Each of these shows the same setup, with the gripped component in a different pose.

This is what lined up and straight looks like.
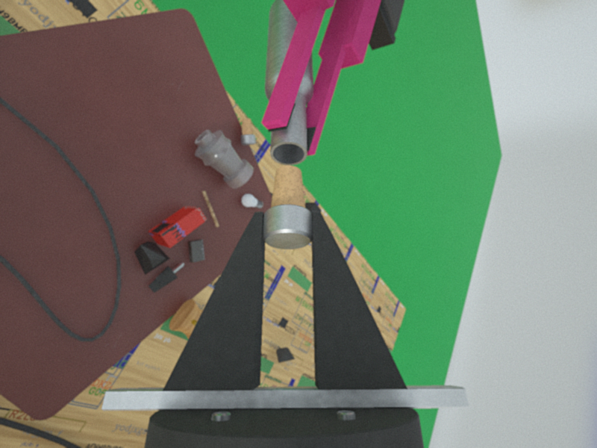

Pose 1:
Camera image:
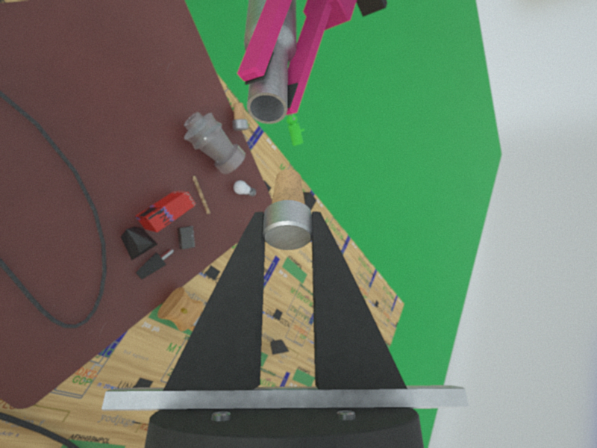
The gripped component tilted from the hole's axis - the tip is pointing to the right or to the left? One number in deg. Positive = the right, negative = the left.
1
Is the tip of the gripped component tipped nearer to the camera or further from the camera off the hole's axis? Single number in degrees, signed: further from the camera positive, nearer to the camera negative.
11
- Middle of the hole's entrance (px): (267, 109)
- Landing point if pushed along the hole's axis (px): (288, 141)
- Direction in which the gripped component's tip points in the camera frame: [-0.01, -0.80, 0.60]

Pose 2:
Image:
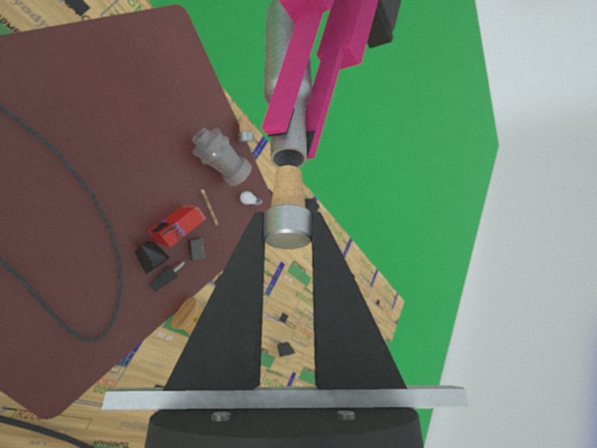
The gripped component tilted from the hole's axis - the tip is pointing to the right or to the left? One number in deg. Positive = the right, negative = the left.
1
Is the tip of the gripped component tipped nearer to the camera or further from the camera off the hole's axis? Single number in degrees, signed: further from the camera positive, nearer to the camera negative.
1
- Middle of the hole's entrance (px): (288, 159)
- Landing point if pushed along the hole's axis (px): (288, 156)
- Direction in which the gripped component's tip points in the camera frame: [-0.01, -0.90, 0.43]

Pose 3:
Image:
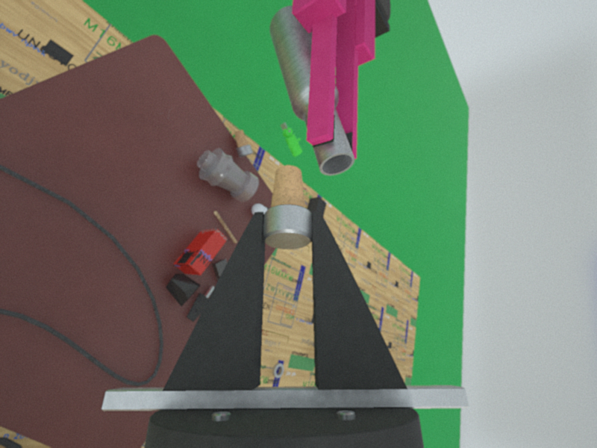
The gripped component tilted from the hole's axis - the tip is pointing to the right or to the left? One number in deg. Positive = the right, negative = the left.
12
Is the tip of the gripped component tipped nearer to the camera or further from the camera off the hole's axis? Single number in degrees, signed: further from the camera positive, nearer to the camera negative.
4
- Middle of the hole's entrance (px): (337, 164)
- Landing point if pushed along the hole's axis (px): (287, 168)
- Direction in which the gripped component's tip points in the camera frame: [-0.01, -0.90, 0.43]

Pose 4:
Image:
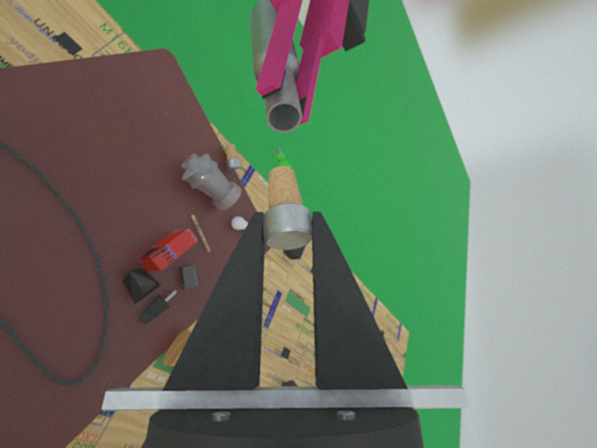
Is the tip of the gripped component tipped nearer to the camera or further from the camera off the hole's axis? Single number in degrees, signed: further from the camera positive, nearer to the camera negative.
-7
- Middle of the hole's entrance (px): (284, 117)
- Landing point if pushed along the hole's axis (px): (276, 135)
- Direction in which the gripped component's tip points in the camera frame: [-0.12, -0.88, 0.46]

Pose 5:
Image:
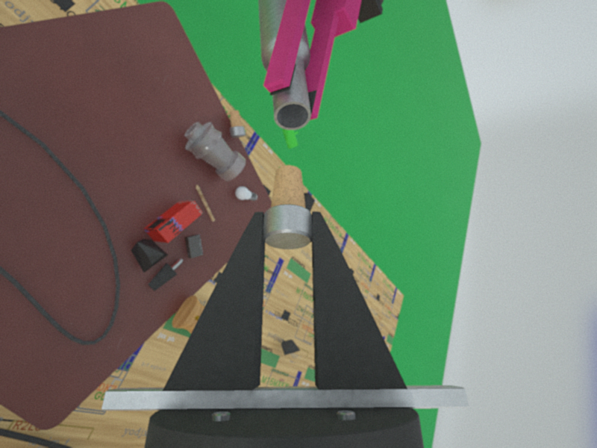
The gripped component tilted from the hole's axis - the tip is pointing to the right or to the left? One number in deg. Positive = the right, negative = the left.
5
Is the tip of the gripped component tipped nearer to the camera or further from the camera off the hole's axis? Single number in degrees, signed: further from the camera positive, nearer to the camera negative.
0
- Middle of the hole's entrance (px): (292, 116)
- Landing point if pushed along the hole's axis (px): (284, 130)
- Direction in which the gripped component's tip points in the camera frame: [-0.01, -0.90, 0.43]

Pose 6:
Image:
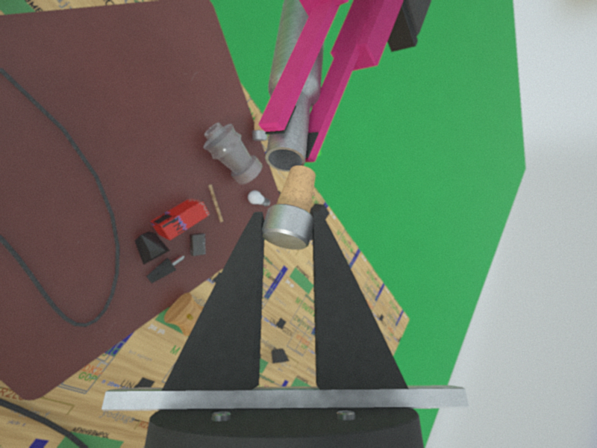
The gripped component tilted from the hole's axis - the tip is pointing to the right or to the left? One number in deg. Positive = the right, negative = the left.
8
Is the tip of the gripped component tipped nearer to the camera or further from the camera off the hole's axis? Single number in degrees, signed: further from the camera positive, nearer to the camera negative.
-2
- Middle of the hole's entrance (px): (285, 160)
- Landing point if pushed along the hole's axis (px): (302, 170)
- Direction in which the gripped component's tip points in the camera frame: [0.23, -0.89, 0.39]

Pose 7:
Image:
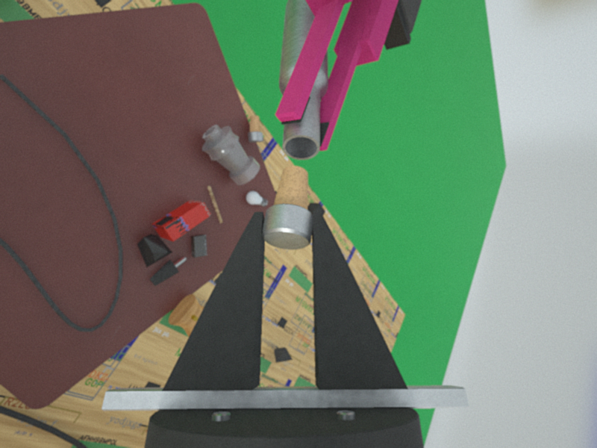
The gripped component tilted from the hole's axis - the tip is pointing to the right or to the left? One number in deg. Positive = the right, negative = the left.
4
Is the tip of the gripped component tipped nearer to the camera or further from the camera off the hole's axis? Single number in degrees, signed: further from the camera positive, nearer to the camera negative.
0
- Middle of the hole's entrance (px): (301, 148)
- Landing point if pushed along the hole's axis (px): (296, 152)
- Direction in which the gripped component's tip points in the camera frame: [0.10, -0.89, 0.44]
